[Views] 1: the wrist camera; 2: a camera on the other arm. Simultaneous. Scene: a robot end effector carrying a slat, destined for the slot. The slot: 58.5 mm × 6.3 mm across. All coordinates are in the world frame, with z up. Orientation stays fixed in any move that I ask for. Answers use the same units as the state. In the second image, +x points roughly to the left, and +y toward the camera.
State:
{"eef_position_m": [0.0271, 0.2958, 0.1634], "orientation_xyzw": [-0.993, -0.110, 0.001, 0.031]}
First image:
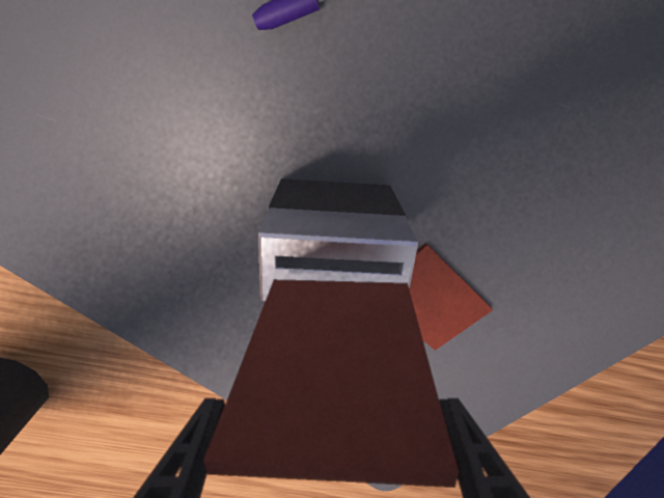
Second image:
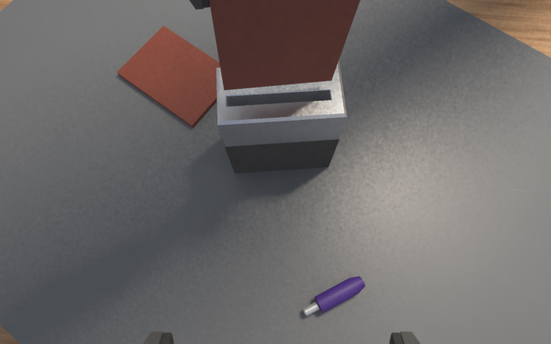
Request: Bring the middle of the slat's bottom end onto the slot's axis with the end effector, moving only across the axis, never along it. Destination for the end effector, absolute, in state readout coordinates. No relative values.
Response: [0.0264, 0.2989, 0.1634]

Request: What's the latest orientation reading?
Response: [-0.993, -0.110, 0.001, 0.031]
